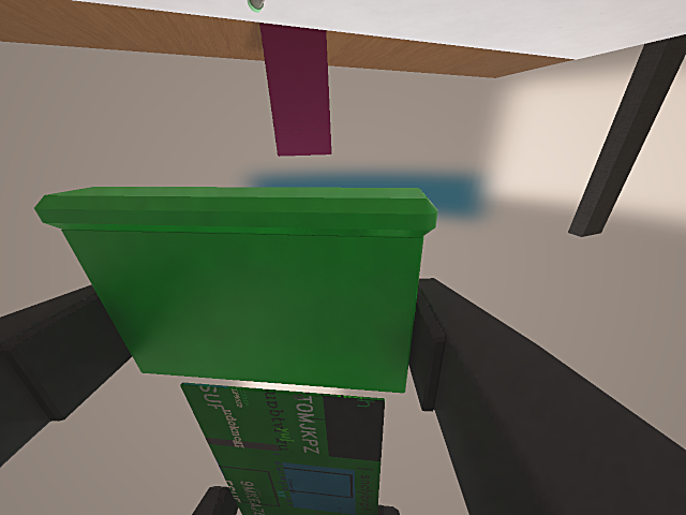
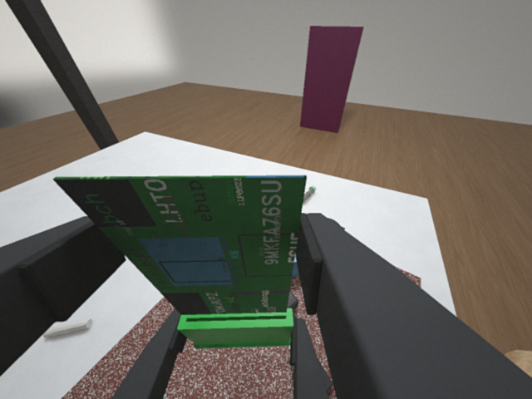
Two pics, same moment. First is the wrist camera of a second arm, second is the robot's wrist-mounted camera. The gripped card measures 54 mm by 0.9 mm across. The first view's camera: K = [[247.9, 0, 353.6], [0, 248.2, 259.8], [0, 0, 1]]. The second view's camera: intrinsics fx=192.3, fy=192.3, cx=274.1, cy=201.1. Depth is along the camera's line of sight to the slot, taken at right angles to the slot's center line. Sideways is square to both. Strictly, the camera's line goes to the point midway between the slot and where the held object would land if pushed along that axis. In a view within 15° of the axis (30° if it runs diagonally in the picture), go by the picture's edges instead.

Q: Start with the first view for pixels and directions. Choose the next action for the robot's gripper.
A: It's lined up and straight, so push it straight in.
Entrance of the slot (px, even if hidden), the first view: (273, 366)
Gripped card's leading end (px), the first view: (279, 391)
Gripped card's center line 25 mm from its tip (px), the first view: (291, 446)
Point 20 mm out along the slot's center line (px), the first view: (284, 417)
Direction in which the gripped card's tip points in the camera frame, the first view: [-0.01, -0.90, -0.44]
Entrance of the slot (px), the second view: (236, 318)
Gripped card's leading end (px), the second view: (234, 312)
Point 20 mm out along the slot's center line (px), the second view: (231, 305)
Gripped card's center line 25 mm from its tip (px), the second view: (227, 293)
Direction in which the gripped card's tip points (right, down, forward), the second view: [-0.01, 0.74, 0.68]
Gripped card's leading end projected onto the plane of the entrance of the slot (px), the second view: (236, 318)
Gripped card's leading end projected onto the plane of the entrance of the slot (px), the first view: (273, 366)
